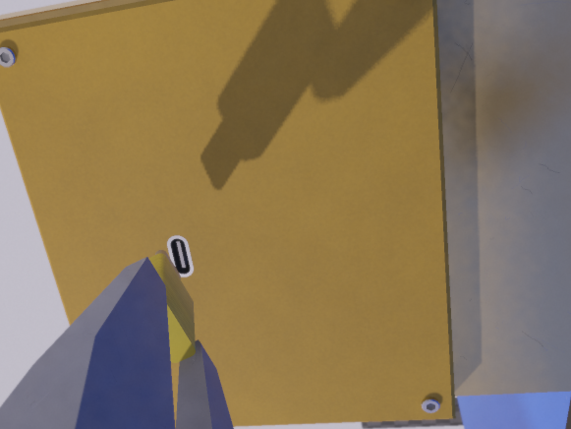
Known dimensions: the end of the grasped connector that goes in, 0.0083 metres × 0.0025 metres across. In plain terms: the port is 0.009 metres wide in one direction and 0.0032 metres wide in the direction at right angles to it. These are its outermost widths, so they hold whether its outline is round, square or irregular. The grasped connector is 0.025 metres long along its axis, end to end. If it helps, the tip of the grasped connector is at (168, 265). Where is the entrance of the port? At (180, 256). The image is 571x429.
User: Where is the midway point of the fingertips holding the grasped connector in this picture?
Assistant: (172, 315)
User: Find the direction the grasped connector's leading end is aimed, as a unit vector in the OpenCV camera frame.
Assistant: [0.00, -0.47, 0.88]
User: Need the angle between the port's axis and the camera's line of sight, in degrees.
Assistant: 31
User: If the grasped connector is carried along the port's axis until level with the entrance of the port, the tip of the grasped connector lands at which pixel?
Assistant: (178, 238)
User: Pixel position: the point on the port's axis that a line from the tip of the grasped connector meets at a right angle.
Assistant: (170, 284)
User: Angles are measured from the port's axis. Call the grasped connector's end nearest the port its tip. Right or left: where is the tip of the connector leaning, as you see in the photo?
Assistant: left
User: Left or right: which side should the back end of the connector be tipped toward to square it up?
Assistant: Left
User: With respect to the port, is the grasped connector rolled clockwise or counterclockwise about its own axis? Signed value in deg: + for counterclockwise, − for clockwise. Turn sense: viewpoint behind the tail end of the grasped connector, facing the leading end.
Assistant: 16
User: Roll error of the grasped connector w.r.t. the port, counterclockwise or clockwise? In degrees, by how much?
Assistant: 16° counterclockwise
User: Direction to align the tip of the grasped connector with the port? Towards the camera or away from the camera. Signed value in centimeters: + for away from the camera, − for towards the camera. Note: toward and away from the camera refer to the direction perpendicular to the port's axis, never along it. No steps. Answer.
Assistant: 0.42
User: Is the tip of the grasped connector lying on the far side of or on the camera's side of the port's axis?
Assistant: Camera's side
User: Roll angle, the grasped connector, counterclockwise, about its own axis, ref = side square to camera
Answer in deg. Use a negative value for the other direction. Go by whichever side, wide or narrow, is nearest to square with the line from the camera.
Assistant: 29
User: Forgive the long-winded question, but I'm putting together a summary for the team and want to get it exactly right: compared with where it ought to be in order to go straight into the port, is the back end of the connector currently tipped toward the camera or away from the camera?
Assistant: Toward
